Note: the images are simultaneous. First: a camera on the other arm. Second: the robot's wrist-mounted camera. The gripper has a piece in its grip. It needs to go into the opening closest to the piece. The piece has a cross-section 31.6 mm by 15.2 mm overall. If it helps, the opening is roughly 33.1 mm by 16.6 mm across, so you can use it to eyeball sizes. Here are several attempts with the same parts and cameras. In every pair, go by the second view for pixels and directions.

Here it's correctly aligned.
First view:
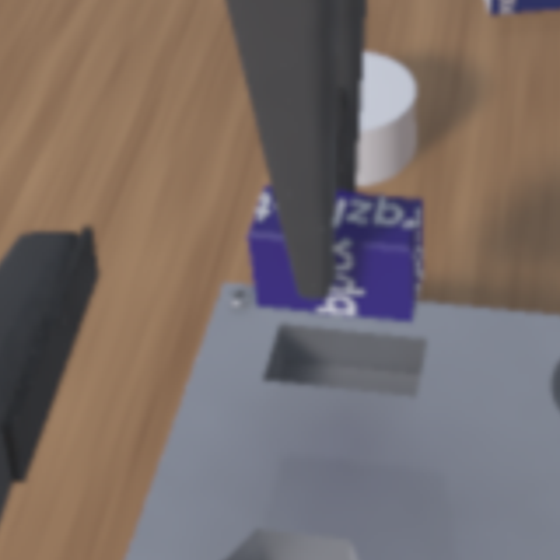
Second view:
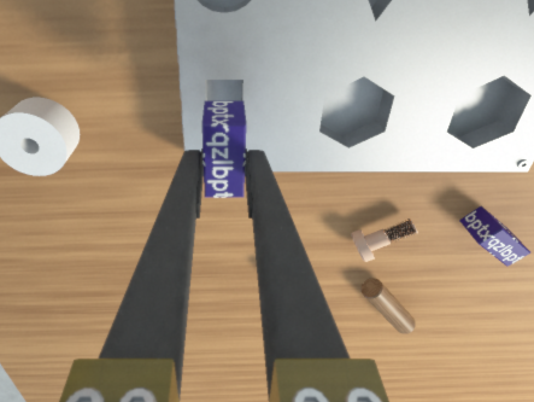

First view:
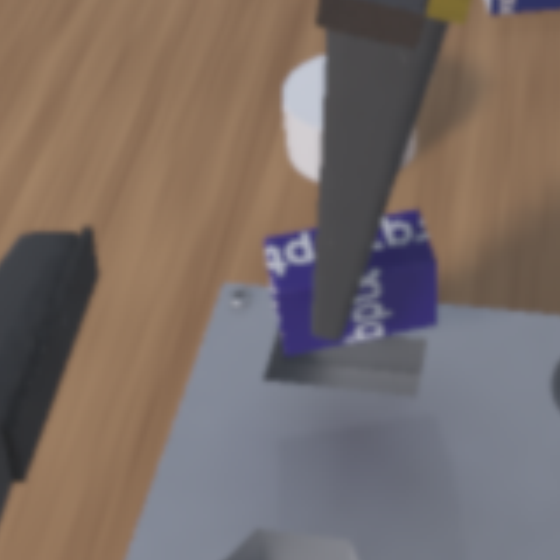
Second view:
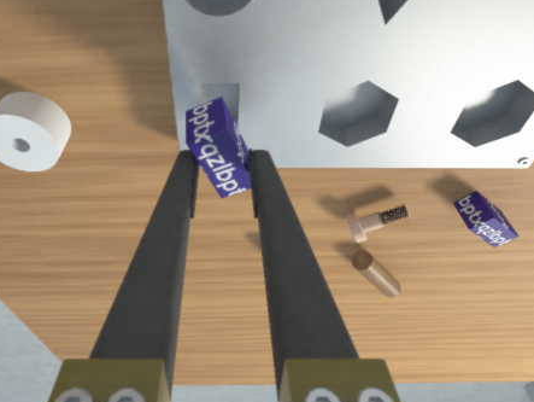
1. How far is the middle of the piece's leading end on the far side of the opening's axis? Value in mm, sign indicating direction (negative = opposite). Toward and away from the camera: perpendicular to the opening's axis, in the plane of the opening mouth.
-2.5
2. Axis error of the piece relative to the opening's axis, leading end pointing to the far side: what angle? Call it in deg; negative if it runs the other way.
1
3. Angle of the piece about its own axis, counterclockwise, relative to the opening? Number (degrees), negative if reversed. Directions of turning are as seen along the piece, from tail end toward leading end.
22
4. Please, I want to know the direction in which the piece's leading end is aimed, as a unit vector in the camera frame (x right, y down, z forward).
[-0.09, -0.67, 0.74]

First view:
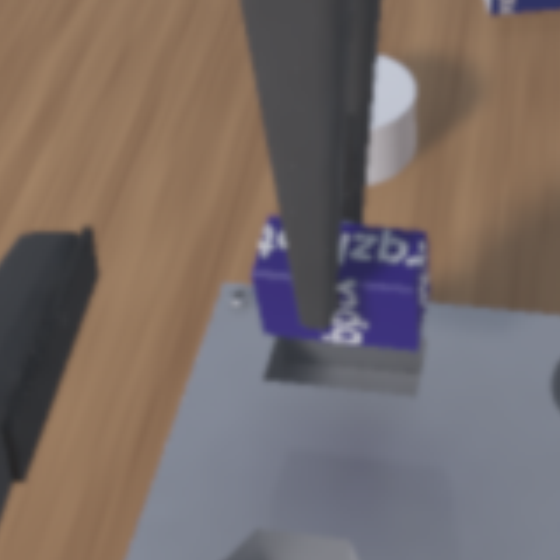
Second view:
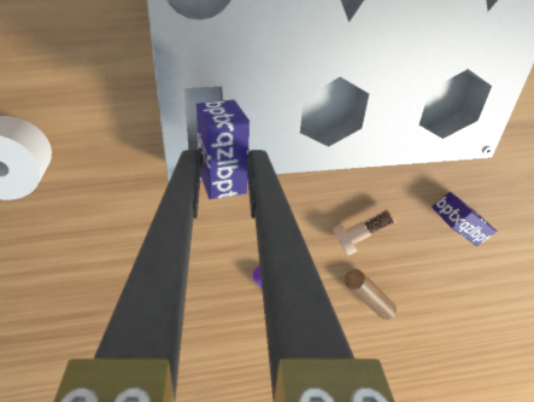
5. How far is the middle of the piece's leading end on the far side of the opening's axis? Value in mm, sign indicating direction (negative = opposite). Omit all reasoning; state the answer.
-1.3
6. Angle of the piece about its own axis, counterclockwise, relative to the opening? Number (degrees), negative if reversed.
-1
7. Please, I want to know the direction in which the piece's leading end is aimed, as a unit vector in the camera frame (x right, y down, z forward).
[-0.25, -0.51, 0.82]

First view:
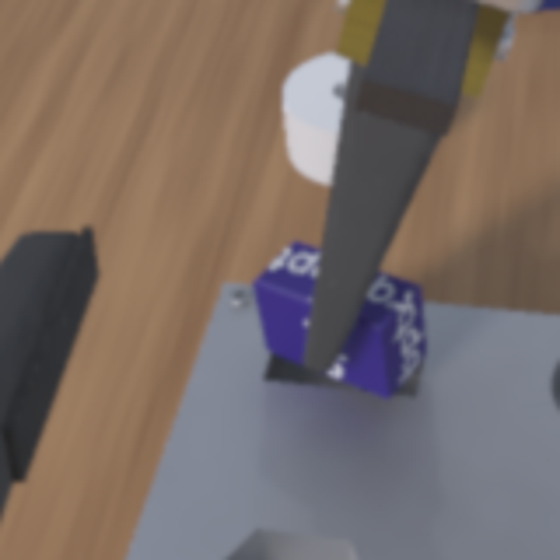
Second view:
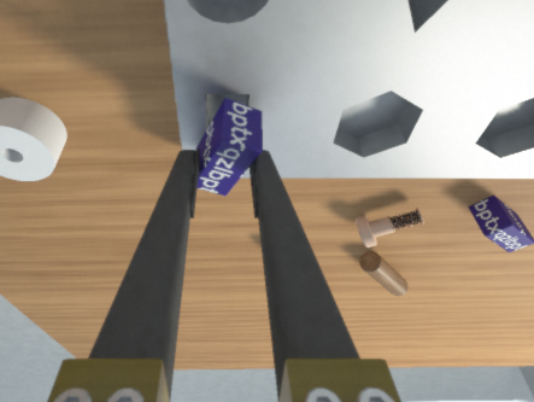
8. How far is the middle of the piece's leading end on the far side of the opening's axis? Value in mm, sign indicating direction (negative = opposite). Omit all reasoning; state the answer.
-0.1
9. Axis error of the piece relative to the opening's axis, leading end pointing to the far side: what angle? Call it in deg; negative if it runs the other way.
-4
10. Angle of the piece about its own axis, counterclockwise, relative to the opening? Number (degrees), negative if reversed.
-23
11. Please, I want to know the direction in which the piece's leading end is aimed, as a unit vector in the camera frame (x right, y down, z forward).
[0.06, -0.77, 0.63]

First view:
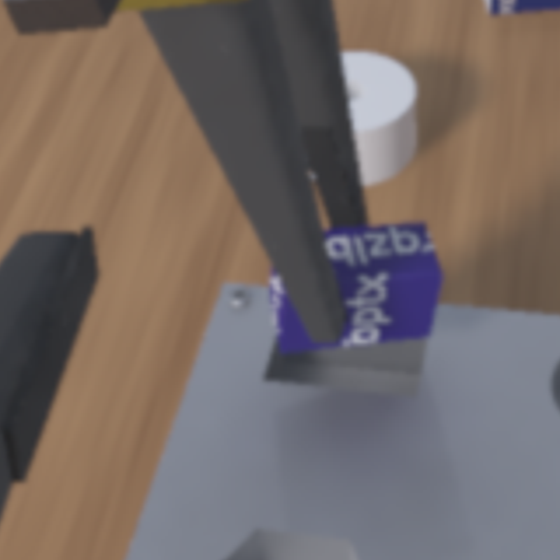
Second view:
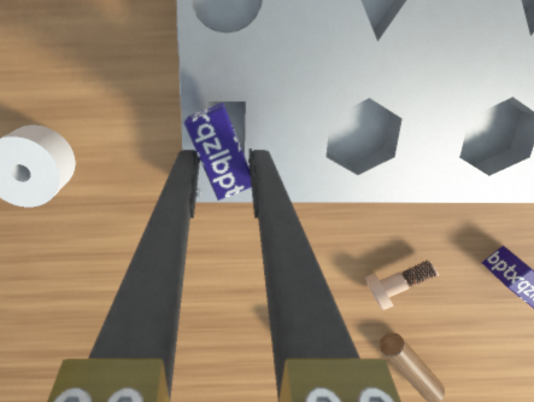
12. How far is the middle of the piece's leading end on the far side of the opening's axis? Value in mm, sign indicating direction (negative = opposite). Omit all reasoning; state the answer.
-0.6
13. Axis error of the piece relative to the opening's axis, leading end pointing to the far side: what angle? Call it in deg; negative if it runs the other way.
8
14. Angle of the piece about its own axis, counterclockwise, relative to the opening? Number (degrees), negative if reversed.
22
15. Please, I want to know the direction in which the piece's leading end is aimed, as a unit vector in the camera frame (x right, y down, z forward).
[-0.02, -0.23, 0.97]

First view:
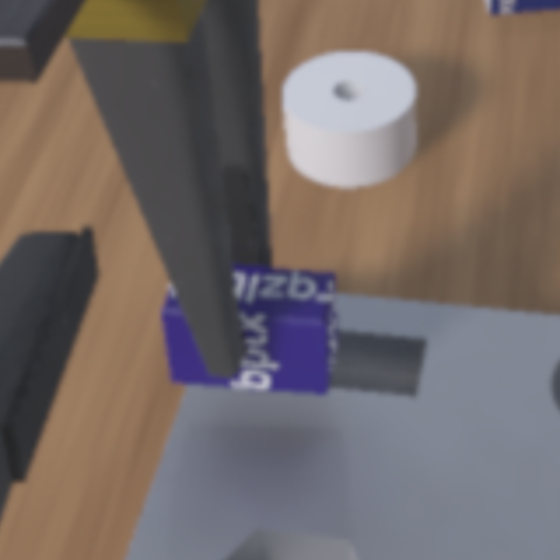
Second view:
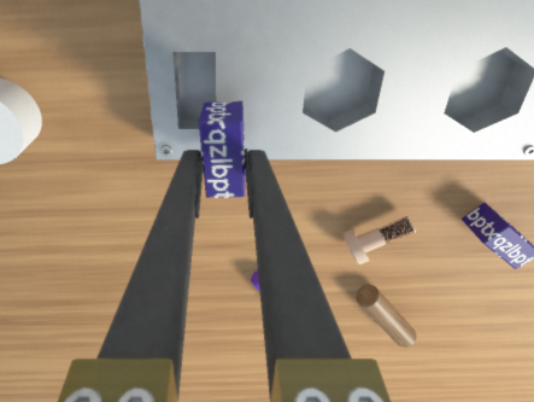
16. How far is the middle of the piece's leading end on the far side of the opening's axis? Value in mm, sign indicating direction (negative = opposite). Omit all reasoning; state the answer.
14.7
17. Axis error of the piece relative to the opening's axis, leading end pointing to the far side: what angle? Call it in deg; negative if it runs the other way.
1
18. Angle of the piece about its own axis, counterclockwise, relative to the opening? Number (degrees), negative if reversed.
3
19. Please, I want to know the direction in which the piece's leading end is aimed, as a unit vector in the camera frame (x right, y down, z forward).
[0.05, -0.47, 0.88]
